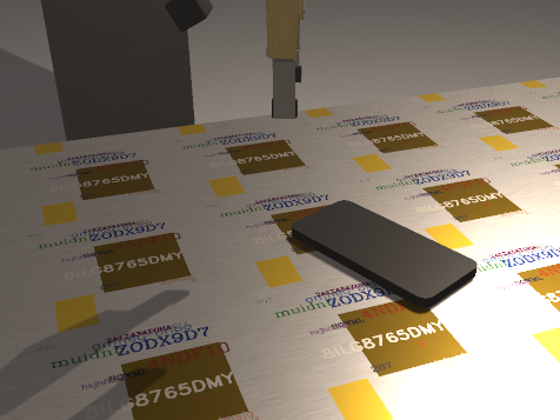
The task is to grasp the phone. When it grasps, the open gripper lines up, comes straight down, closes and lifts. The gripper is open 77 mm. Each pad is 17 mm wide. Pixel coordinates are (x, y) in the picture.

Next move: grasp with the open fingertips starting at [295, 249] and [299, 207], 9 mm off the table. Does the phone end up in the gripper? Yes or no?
No
